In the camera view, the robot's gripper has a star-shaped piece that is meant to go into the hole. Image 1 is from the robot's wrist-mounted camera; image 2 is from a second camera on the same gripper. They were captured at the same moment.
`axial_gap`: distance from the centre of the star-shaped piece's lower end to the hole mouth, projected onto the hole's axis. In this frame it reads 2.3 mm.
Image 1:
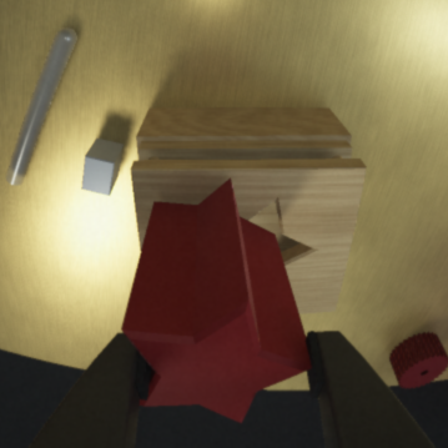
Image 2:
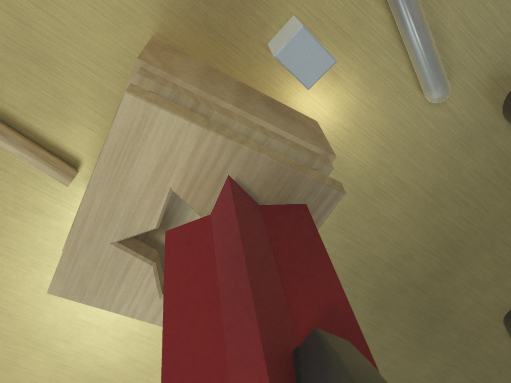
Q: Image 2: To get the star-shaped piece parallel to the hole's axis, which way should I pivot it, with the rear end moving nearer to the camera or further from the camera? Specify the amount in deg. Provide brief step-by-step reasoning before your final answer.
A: If it were straight, the star-shaped piece would be seen about 37° from end-on
It's seen about 41° from end-on
Its rear end leans 41 - 37 = 4° further from the camera, so its leading end points nearer to the camera
Answer: nearer, 4°
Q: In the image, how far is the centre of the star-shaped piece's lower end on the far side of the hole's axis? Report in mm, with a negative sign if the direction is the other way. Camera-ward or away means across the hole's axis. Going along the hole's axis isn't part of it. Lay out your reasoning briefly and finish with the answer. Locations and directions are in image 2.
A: Image 2: leading end at (239, 232), hole at (188, 251)
Image 1: leading end at (209, 233), hole at (252, 252)
Let g be the gap along the axis, d the offset away from image 2's camera, and s the offset to the right in image 2
s ≈ 15.9 mm
In image 2 it looks -7.0 mm out along the axis: 0.64 g + 0.76 d - 0.07 s = -7.0
In image 1 it looks -8.3 mm out along the axis: 0.63 g - 0.22 d - 0.74 s = -8.3
Solving: g = 2.2 mm, d = -9.6 mm
Answer: -9.6
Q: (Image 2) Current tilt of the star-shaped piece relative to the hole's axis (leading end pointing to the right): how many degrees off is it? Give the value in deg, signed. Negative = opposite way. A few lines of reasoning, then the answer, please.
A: Leading end at (239, 232)
30 mm back along its center line: (254, 309)
If it were straight, that would be at (244, 305)
The difference has a component of 10.6 px to the right
At about 3.98 px/mm, that's 10.6 / 3.98 = 2.7 mm
Its rear end leans asin(2.7 / 30) = 5° that way, so its leading end points to the left
Answer: -5
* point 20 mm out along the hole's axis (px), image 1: (257, 290)
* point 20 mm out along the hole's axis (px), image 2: (184, 296)
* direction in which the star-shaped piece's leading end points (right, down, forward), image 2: [-0.15, -0.58, 0.80]
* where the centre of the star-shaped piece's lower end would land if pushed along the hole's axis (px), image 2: (238, 227)
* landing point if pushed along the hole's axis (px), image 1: (209, 229)
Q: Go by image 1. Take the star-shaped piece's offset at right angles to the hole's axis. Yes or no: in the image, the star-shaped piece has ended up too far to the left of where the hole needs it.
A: Yes
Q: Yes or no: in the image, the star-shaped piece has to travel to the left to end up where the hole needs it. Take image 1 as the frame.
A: No
